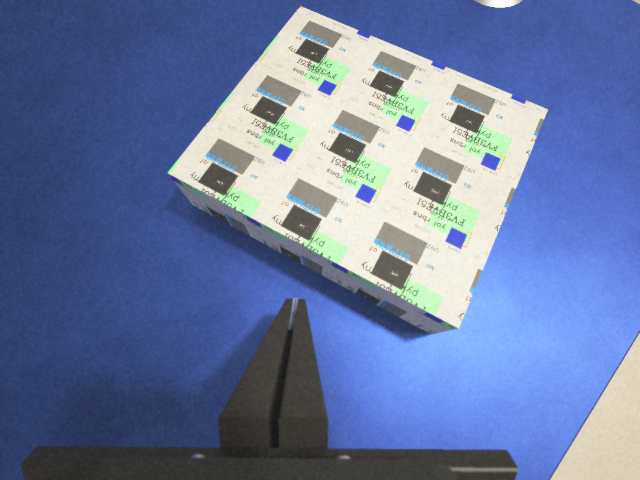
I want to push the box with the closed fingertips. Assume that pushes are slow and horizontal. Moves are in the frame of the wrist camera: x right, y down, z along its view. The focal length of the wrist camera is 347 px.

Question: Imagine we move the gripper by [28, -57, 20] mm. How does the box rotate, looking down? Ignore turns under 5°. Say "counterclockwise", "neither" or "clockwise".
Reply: neither

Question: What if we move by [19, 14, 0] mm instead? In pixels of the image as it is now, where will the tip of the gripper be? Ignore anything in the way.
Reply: [332, 340]

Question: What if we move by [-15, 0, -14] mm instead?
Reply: [261, 317]

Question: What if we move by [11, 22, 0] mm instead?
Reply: [317, 355]

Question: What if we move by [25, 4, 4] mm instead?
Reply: [345, 318]

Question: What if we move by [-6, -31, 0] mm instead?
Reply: [282, 249]

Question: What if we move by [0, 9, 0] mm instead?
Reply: [295, 330]
